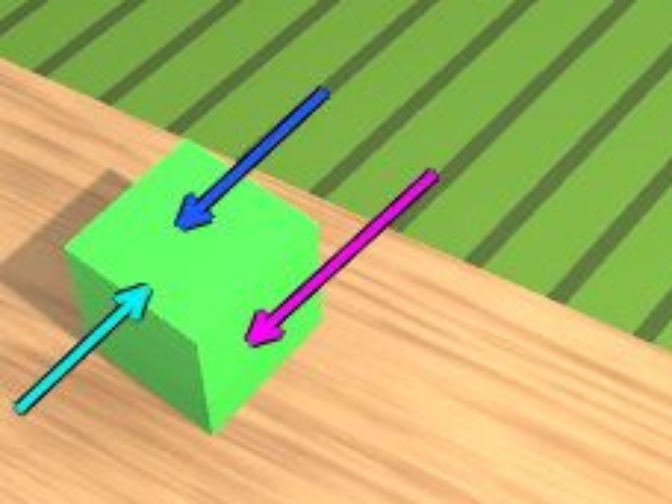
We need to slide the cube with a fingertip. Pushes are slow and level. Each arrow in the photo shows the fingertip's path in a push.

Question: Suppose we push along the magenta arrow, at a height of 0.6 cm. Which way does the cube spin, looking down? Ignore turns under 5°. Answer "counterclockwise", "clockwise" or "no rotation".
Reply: clockwise
